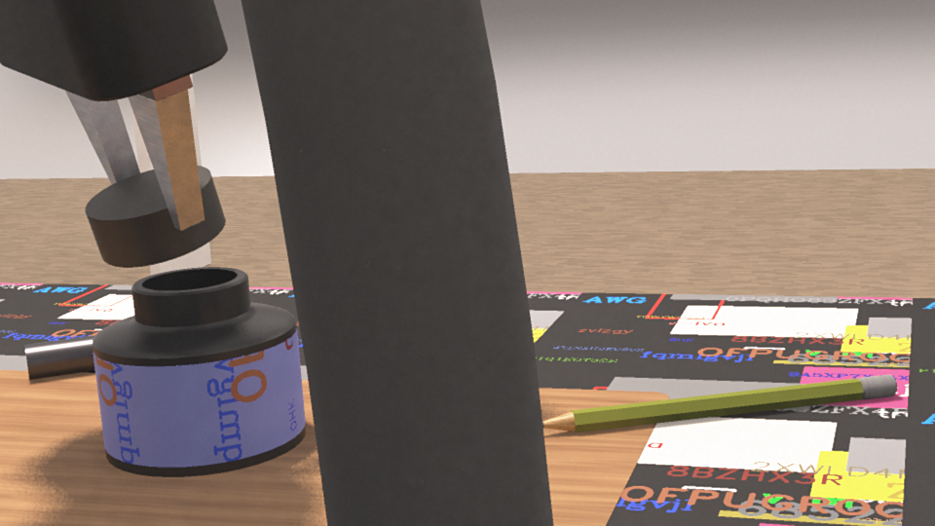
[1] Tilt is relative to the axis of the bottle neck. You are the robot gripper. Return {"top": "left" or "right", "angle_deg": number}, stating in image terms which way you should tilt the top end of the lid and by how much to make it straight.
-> {"top": "right", "angle_deg": 11.4}

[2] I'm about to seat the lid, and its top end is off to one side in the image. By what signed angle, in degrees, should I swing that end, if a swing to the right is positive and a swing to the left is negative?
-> 11.4°

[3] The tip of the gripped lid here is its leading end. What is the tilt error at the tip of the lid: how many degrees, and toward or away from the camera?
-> 10.9° away from the camera

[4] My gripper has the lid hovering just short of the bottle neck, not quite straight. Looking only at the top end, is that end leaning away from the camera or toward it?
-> Toward the camera.

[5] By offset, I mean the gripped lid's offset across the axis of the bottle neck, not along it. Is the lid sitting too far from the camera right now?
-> Yes

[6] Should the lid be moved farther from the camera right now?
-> No

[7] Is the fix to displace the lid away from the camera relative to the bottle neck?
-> No

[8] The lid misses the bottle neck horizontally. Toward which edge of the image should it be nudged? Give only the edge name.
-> right

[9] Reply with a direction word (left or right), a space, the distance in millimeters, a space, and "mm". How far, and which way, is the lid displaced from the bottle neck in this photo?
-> left 8.0 mm

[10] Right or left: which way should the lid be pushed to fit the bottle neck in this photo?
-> It should be pushed to the right.
